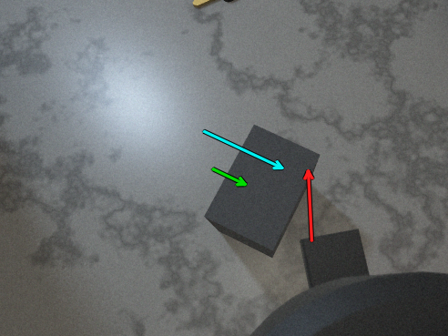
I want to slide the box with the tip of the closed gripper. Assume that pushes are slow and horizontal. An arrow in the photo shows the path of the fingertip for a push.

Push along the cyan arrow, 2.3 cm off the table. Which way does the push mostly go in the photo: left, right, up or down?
right

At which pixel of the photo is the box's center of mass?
(264, 197)

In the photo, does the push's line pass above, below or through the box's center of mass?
Above it

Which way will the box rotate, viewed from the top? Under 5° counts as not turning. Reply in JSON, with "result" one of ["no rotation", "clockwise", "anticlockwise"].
{"result": "clockwise"}
